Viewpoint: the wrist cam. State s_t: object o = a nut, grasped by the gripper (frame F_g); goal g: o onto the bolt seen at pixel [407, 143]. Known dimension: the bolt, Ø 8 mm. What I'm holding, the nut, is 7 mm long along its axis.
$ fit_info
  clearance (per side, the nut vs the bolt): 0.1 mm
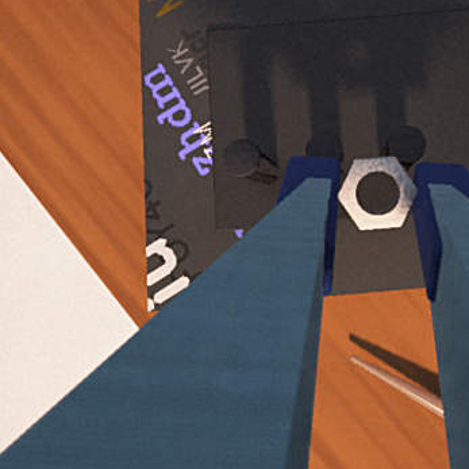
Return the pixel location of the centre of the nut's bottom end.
(376,190)
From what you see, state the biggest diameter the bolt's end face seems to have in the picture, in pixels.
38 px
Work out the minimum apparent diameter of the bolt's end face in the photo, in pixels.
37 px
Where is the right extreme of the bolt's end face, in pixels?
(426,143)
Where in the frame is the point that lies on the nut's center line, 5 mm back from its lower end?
(377,192)
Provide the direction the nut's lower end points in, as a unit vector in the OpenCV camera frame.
[0.01, -0.03, 1.00]
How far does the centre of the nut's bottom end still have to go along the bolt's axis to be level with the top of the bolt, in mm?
Can't tell exactly from nearly end-on: about 0 to 6 mm. A side view would settle it.
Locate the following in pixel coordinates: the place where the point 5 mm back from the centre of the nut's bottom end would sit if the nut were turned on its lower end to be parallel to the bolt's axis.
(377,188)
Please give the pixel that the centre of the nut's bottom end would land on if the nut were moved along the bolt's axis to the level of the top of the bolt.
(375,191)
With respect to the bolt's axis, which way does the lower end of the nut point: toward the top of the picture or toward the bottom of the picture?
Up
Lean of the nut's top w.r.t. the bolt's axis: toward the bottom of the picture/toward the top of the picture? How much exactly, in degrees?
Down, 10°
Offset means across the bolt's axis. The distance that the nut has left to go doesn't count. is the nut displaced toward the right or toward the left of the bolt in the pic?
toward the left
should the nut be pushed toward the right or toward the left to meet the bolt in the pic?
toward the right
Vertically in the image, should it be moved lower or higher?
Higher
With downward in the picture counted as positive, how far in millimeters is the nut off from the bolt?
+10 mm
